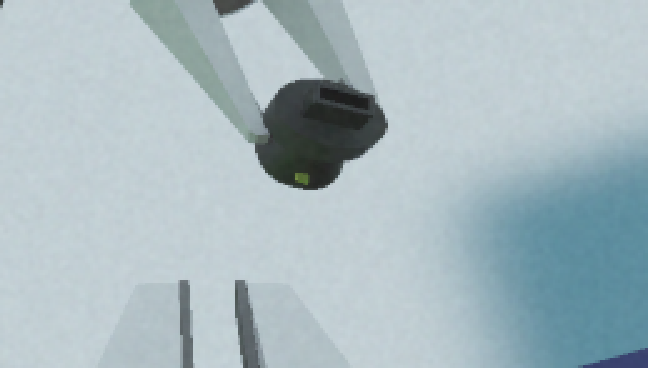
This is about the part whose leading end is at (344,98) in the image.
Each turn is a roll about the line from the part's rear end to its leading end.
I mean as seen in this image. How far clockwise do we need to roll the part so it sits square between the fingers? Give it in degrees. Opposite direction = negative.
-18
